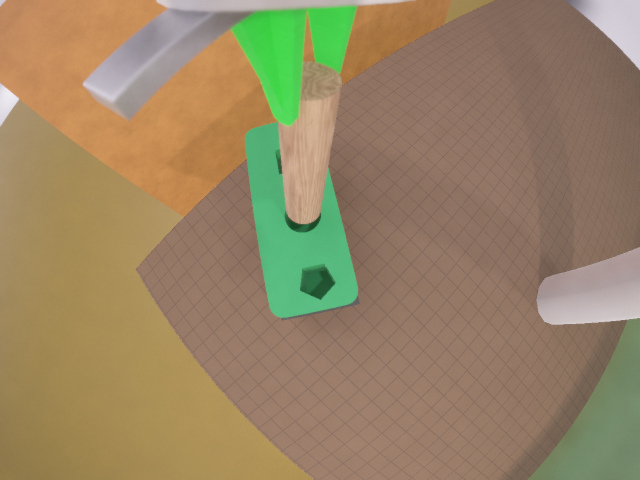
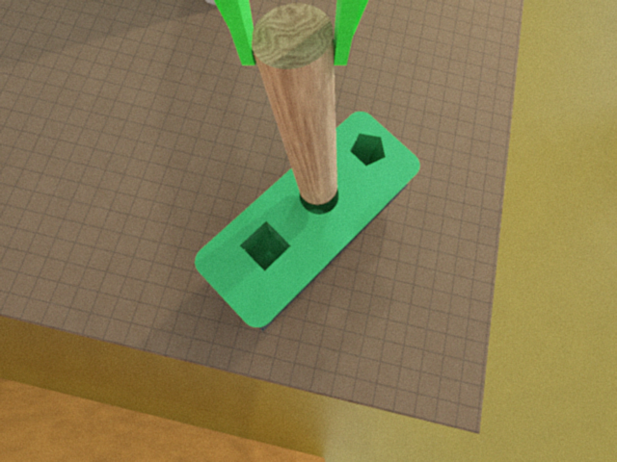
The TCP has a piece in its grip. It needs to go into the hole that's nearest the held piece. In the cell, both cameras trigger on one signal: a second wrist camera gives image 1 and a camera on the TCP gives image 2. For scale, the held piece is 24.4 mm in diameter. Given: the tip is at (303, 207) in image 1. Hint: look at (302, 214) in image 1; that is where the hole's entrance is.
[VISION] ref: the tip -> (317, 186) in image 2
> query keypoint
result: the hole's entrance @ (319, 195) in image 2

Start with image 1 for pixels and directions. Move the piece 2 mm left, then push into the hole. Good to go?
Not yet. Swing the piece's top 9° left and 3° to the near side, pivoting on its tip. Then make that move, and guide it straight in.
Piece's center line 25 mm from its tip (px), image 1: (304, 190)
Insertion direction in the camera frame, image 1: [0.06, 0.24, 0.97]
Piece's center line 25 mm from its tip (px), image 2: (314, 168)
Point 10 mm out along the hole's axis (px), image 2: (320, 190)
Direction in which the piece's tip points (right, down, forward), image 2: [0.10, 0.27, 0.96]
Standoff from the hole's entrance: 13 mm
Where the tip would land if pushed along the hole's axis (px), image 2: (316, 193)
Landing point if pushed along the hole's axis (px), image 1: (305, 213)
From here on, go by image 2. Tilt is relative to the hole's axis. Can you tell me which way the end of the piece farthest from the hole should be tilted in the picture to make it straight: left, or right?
Right
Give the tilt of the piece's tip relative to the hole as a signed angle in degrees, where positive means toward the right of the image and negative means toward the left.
+9°
